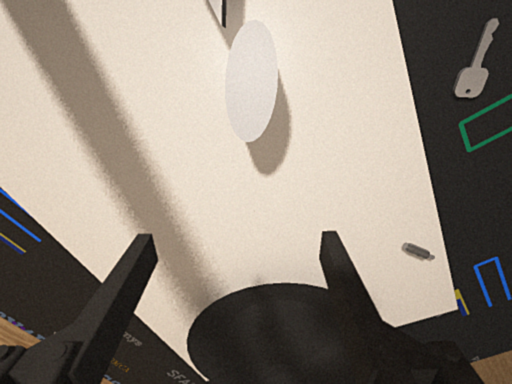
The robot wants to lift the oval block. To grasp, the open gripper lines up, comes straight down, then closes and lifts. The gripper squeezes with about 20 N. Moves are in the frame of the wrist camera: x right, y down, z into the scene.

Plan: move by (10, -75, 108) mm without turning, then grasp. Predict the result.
A finger catches its edge, and pushes it aside.
